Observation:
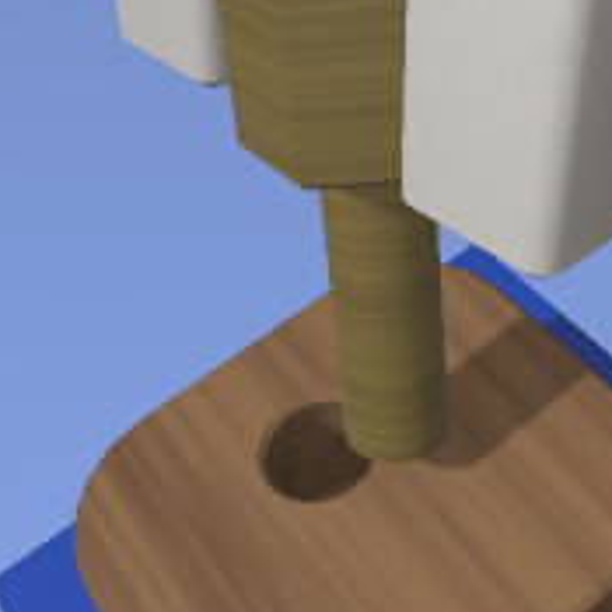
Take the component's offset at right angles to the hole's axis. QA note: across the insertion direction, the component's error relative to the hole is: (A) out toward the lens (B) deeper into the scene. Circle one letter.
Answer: A
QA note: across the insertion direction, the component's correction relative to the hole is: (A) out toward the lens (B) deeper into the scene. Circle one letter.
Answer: B
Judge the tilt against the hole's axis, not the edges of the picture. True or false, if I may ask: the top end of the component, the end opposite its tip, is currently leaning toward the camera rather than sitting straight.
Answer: False
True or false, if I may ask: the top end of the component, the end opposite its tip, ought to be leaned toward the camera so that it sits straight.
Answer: True
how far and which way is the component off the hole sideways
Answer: 6 mm right
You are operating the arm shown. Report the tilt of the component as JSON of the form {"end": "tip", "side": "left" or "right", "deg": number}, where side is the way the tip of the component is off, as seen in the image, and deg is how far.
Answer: {"end": "tip", "side": "left", "deg": 14}
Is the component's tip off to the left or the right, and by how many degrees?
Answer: The left, 14°
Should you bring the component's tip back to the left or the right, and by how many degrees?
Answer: The right, 14°
